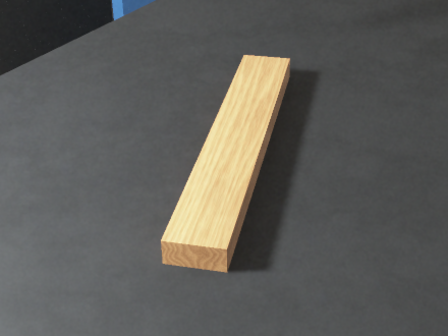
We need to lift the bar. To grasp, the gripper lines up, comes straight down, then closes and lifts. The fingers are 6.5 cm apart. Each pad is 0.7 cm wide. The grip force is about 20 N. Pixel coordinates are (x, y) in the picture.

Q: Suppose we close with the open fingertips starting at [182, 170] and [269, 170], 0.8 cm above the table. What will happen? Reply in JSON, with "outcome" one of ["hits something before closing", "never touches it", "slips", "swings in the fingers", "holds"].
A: {"outcome": "holds"}
